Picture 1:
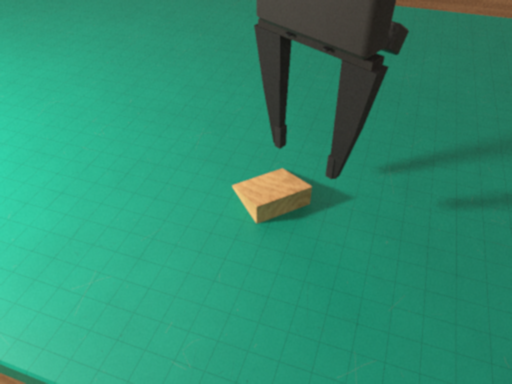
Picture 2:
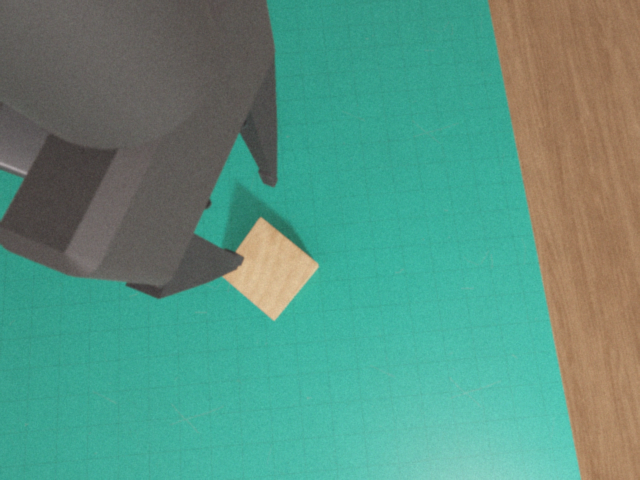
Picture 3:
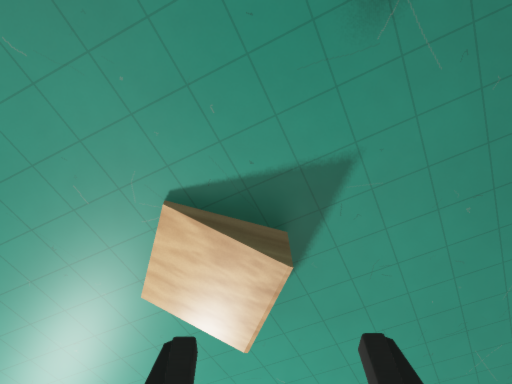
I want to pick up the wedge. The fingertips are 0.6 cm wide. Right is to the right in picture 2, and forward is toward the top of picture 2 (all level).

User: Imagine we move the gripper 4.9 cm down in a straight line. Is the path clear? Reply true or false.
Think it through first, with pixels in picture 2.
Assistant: Path of the gripper's tip: (254, 219) to (265, 233)
Height above the table: 5.2 cm to 0.3 cm
After 4.2 cm, a finger hits the wedge at (254, 263).
Answer: false
